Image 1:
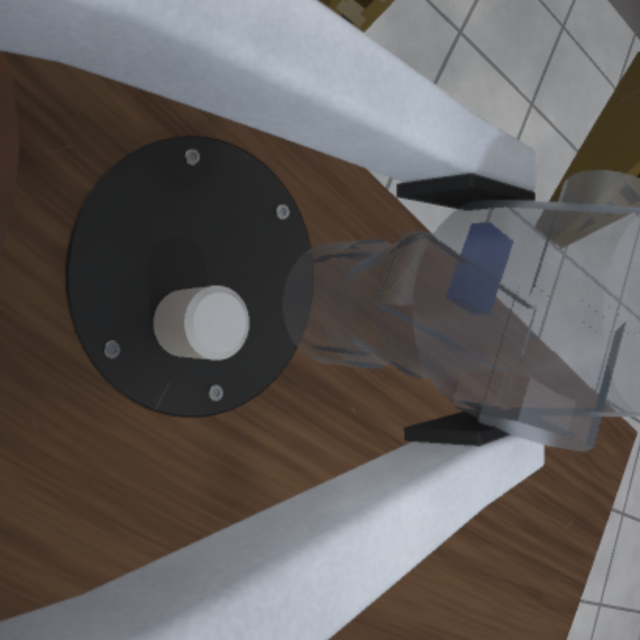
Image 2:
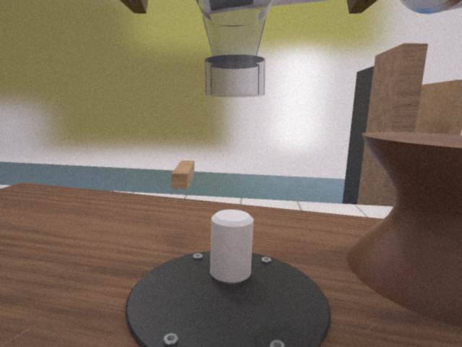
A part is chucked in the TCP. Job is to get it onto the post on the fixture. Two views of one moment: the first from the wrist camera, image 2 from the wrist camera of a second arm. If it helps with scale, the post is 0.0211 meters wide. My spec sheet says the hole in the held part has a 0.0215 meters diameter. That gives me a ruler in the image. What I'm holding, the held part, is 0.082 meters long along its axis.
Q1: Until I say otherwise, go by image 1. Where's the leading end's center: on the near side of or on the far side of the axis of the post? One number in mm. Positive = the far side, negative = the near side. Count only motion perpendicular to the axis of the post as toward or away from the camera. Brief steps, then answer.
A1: Image 1: leading end at (332, 303), post at (220, 322)
Image 2: leading end at (235, 95), post at (232, 215)
Let g be the gap along the axis, d the offset away from image 1's camera, and s the offset downward in image 1
s ≈ -4.0 mm
In image 1 it looks 25.4 mm out along the axis: 0.4 g + 0.92 d + 0.02 s = 25.4
In image 2 it looks 52.9 mm out along the axis: 0.94 g - 0.13 d + 0.31 s = 52.9
Solving: g = 57.9 mm, d = 2.5 mm
Answer: 2.5

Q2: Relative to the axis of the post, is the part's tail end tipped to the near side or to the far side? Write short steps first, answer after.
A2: If it were straight, the part would be seen about 33° from end-on
It's seen about 34° from end-on
Its tail end leans 34 - 33 = 1° to the far side, so its leading end points to the near side
Answer: far side

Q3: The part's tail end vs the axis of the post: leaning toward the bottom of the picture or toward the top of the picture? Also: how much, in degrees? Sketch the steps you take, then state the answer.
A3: Leading end at (332, 303)
50 mm back along its center line: (497, 307)
If it were straight, that would be at (491, 296)
The difference has a component of 10.7 px toward the bottom of the picture
At about 5.82 px/mm, that's 10.7 / 5.82 = 1.8 mm
Its tail end leans asin(1.8 / 50) = 2° that way, so its leading end points toward the top of the picture
Answer: down, 2 deg
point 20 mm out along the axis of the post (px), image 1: (249, 322)
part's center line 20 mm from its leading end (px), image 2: (234, 48)
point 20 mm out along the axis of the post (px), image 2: (233, 176)
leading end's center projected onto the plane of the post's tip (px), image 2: (230, 218)
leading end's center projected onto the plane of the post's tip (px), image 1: (227, 308)

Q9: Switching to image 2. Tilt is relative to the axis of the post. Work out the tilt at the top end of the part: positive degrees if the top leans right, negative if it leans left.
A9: -2°

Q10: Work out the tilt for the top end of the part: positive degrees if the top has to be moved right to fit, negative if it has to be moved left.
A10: +2°
